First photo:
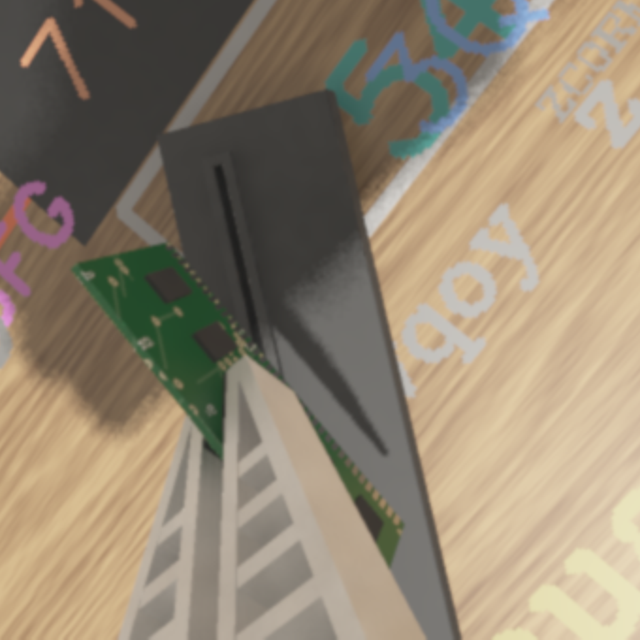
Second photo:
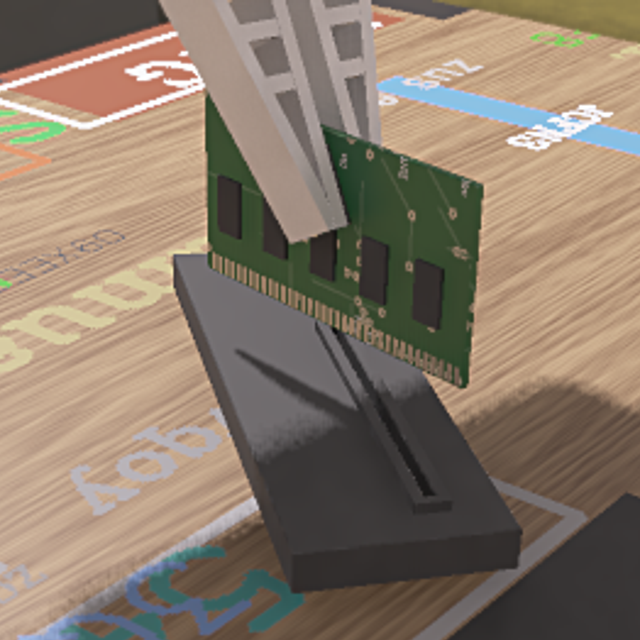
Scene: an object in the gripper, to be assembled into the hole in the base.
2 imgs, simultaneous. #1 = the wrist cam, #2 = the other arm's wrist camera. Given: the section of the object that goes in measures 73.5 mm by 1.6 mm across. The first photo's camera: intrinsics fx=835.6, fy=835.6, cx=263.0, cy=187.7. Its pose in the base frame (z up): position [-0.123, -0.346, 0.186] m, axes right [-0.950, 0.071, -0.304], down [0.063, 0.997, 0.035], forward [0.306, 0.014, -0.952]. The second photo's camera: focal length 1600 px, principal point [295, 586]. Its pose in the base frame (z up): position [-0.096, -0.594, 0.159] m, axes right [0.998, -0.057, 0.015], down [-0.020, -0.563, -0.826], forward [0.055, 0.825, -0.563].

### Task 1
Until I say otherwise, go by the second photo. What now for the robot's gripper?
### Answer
Twist the object 29° clockwise, as seen from its rear end. Shift the object 10 mm right and 7 mm to the near side. Then push it straight in.
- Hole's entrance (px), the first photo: [254, 328]
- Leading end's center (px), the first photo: [280, 379]
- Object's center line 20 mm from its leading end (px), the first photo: [249, 407]
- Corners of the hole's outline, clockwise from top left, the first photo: [214, 171], [222, 169], [294, 487], [285, 488]
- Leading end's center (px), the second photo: [329, 323]
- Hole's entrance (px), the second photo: [377, 400]
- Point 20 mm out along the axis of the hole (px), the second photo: [381, 307]
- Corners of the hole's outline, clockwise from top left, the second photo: [329, 325], [339, 324], [433, 491], [422, 492]
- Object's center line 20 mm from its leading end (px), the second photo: [331, 227]
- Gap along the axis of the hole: 13 mm
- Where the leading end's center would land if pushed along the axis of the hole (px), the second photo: [327, 382]
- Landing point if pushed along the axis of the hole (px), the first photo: [297, 364]
